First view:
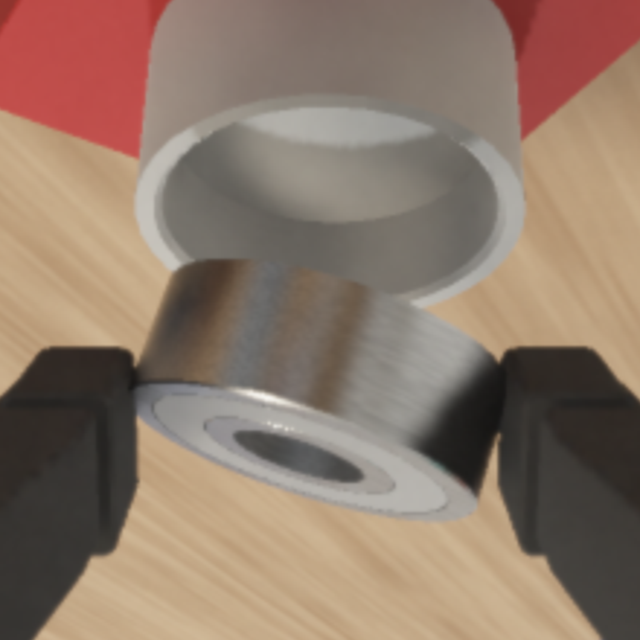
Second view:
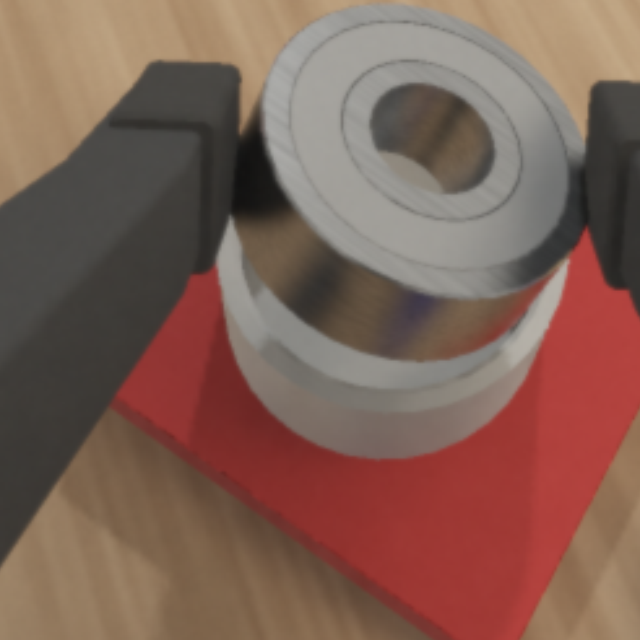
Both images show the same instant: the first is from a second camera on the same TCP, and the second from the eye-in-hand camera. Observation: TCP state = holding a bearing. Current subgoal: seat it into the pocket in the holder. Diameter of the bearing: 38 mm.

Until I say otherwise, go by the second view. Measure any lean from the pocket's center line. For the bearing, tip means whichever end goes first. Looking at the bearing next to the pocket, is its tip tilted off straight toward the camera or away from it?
Its tip is tilted off toward the camera.

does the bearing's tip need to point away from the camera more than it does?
yes

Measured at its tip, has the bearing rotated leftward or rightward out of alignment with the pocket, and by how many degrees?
Leftward, 16°

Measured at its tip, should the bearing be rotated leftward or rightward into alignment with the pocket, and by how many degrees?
Rightward, 16°

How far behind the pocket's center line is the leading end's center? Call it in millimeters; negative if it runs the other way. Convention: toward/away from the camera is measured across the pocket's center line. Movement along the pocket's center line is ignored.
-5

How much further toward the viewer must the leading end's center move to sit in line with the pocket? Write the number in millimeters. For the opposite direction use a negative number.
-5
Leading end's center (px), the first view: (336,340)
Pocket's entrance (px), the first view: (329,220)
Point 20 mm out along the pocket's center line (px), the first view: (327,371)
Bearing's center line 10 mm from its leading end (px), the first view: (308,427)
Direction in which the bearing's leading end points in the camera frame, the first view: [0.30, -0.90, 0.32]
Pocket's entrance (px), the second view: (394,230)
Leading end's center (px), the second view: (391,204)
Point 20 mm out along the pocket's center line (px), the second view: (402,163)
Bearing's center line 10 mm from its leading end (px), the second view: (422,154)
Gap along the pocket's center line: 19 mm
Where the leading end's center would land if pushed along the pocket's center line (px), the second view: (384,264)
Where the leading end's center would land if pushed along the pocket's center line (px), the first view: (338,197)
